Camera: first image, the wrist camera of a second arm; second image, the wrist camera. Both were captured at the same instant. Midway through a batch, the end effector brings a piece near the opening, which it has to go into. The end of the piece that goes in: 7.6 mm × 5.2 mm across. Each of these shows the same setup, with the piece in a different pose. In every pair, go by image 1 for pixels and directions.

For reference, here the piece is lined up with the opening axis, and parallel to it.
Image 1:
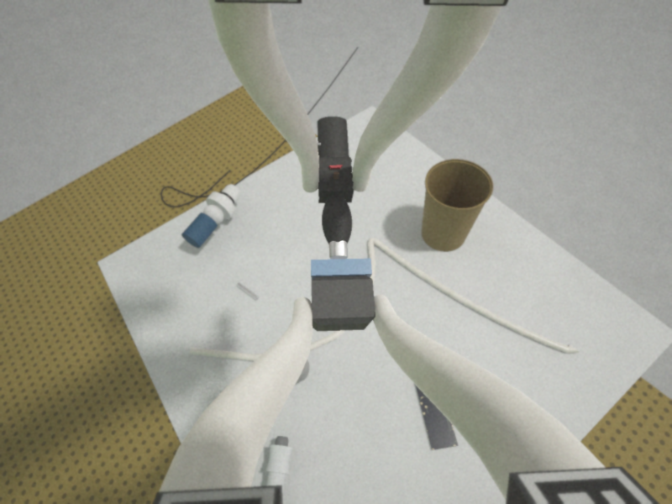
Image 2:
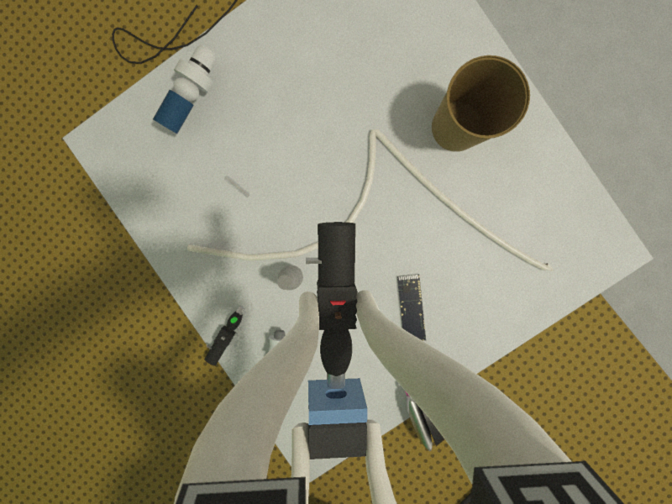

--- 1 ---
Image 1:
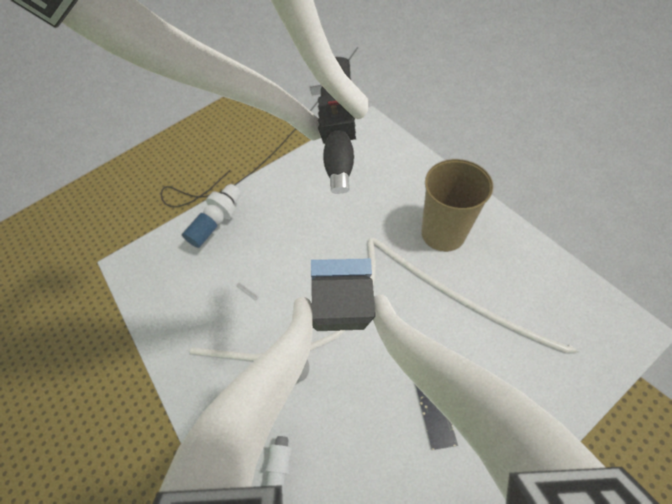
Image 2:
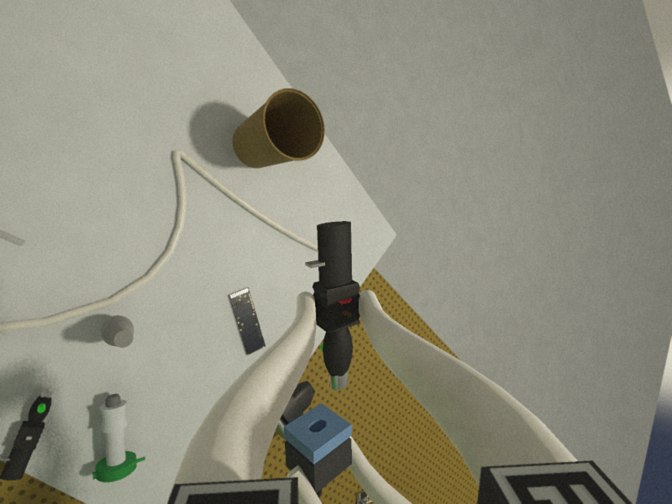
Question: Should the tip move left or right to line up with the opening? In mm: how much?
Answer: Left, 1.8 mm

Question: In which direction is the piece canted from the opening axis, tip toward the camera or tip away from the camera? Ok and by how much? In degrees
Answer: Toward, 2 degrees

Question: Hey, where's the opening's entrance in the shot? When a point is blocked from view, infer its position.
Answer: (339, 267)

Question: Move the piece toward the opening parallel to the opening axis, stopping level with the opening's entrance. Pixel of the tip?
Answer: (343, 256)

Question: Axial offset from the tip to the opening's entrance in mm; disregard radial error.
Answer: 27.3 mm

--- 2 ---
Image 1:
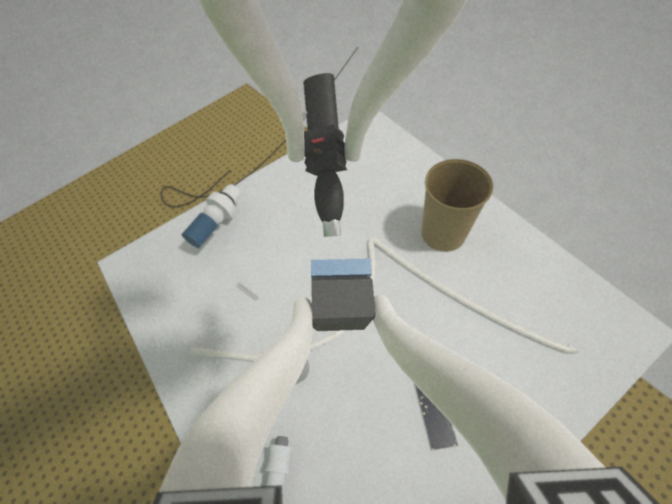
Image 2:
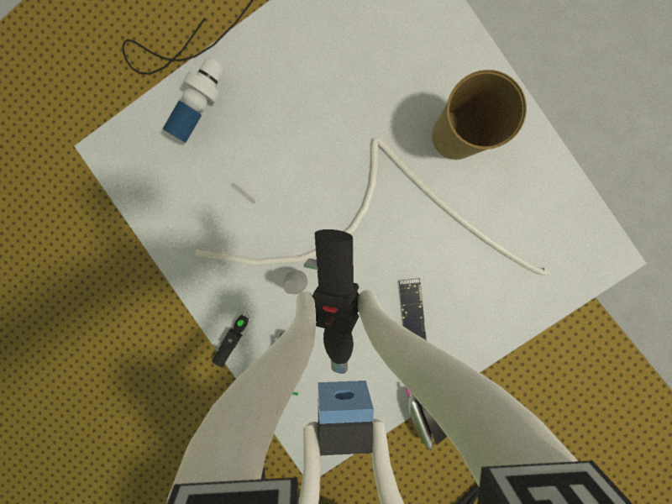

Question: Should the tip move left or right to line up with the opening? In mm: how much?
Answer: Right, 2.2 mm

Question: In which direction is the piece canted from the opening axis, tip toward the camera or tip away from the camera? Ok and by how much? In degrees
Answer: Away, 17 degrees

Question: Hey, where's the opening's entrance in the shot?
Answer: (339, 267)

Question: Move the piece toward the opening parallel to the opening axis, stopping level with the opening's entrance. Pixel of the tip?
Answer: (333, 267)

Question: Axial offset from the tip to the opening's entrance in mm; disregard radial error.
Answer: 13.3 mm

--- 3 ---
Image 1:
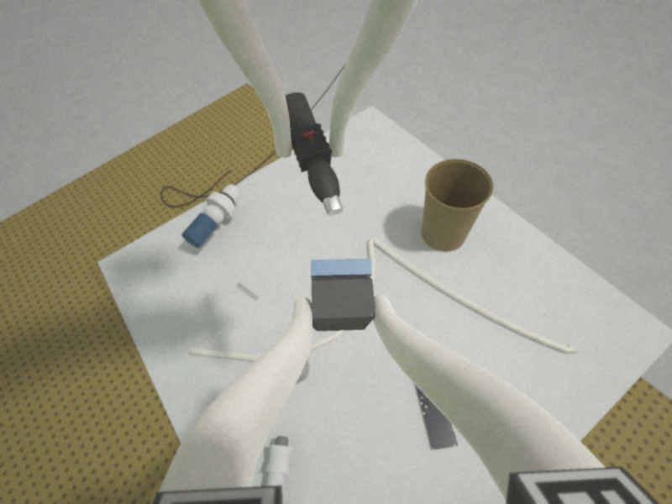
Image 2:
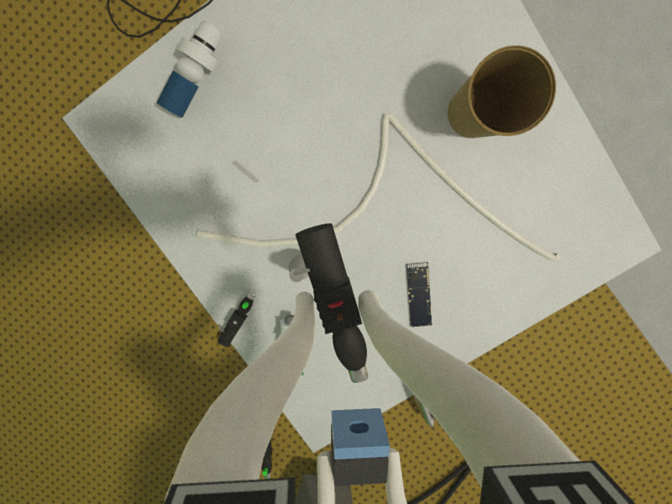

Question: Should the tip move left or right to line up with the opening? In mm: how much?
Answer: Right, 0.4 mm

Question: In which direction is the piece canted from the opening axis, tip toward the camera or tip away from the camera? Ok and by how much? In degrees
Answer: Toward, 3 degrees

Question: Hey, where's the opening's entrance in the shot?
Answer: (339, 267)

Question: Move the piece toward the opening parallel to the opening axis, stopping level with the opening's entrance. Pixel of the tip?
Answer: (338, 268)

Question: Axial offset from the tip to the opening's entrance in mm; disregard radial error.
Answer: 25.2 mm

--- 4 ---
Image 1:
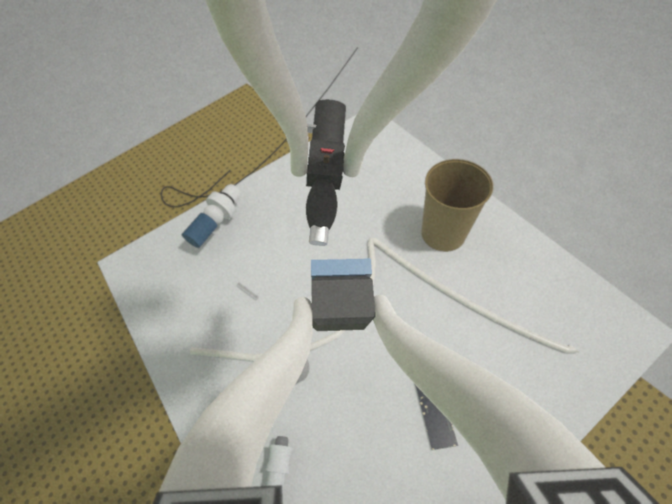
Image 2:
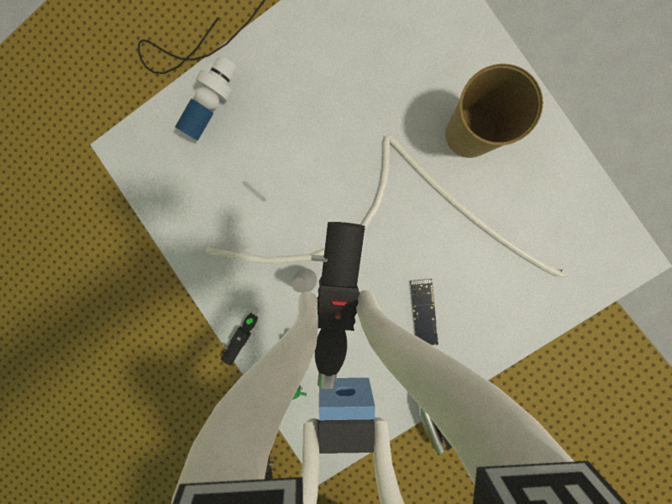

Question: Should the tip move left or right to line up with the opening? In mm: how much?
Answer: Right, 7.9 mm

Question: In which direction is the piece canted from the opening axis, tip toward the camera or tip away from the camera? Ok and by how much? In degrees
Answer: 0 degrees

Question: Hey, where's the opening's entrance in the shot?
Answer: (339, 267)

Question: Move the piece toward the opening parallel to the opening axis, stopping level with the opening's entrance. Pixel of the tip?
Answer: (318, 262)

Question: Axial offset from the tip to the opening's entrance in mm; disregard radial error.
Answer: 7.7 mm
